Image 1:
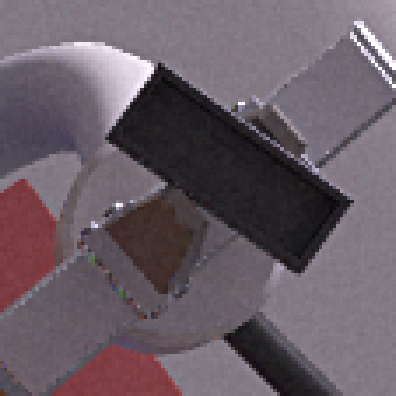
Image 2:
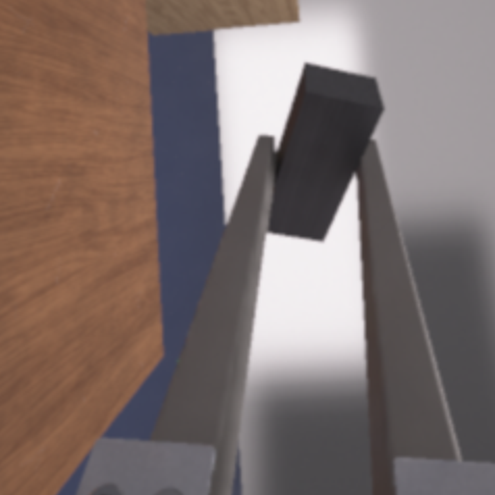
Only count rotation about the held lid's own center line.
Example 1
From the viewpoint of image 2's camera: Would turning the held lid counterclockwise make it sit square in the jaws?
yes
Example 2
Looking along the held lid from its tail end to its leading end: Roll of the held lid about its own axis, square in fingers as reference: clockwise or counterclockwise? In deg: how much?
clockwise, 14°
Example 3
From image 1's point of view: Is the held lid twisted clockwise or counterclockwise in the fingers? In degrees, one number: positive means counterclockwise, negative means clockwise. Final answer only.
14
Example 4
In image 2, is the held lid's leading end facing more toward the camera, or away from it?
away
